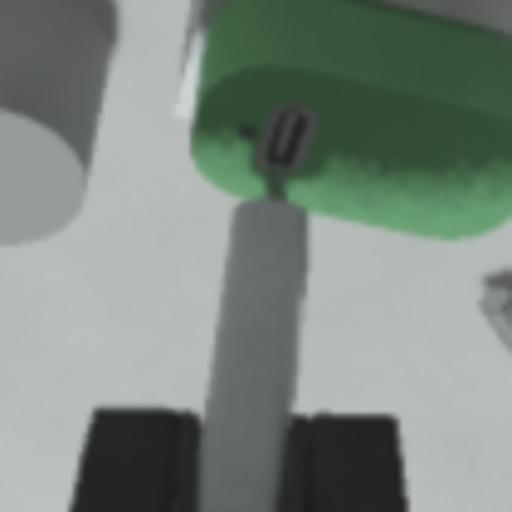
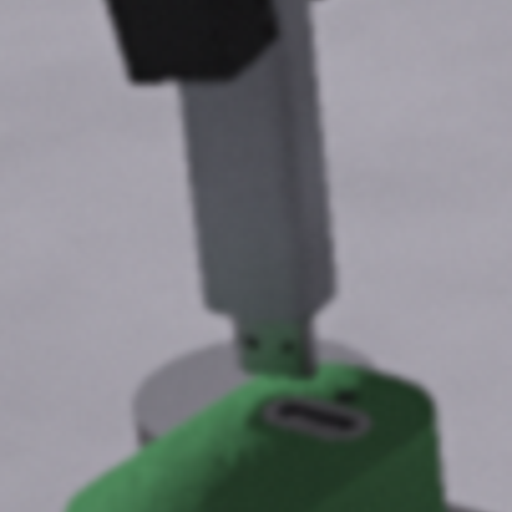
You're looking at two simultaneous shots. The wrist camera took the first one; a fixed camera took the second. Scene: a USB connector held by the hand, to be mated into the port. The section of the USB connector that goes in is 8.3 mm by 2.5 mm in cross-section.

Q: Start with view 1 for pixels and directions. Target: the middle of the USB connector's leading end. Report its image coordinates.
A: (277, 188)

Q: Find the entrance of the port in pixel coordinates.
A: (285, 139)

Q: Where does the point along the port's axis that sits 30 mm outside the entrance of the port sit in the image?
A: (272, 355)

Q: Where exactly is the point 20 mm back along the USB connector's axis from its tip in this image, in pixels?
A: (260, 329)

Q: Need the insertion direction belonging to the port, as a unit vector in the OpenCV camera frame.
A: [0.05, -0.85, 0.52]

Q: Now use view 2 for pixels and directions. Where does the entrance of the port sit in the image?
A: (316, 418)

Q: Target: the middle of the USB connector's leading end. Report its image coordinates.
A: (278, 372)

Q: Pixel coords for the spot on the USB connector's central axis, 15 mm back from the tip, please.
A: (262, 220)

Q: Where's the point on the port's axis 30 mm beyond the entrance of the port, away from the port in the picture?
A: (280, 114)

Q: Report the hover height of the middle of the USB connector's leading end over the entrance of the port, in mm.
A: 4

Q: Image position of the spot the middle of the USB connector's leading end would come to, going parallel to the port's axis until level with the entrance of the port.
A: (283, 409)

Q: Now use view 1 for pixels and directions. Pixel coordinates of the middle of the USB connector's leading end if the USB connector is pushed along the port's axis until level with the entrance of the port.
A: (278, 164)

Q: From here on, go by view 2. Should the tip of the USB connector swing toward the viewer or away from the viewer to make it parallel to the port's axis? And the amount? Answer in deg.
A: 2° away

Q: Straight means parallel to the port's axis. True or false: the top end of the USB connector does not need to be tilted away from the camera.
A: True

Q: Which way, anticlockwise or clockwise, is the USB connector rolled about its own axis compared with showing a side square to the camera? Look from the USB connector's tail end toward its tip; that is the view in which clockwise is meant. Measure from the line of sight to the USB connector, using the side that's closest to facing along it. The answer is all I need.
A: Clockwise

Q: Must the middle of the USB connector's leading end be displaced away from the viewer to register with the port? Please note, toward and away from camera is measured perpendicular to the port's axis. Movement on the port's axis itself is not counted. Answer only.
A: No

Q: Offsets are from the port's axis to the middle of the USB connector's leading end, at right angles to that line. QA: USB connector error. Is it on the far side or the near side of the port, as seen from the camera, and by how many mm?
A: Far side, 3 mm

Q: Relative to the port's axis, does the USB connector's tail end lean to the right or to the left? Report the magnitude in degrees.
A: 1° right

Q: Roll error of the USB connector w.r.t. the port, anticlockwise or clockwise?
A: Anticlockwise

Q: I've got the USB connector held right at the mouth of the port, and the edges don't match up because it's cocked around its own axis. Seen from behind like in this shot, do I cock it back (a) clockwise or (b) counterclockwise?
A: a

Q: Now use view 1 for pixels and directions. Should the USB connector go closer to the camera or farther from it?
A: Closer

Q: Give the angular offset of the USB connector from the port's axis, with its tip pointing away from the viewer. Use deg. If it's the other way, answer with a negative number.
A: 0
